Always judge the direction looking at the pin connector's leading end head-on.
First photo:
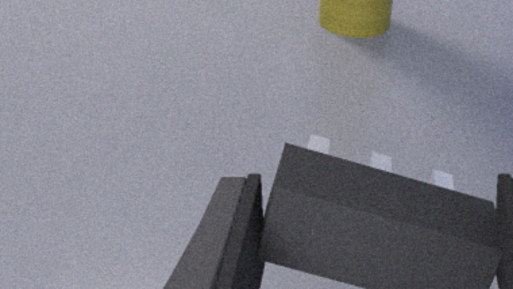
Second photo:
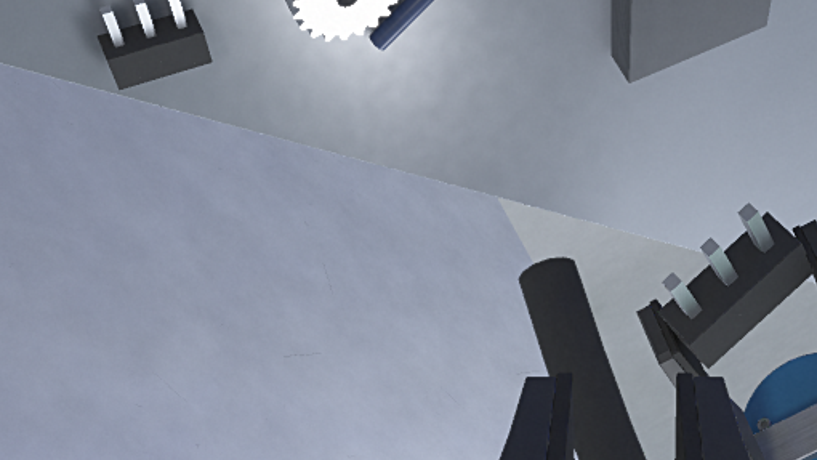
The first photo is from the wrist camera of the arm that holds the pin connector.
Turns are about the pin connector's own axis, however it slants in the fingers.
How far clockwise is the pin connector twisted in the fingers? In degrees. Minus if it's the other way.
-17
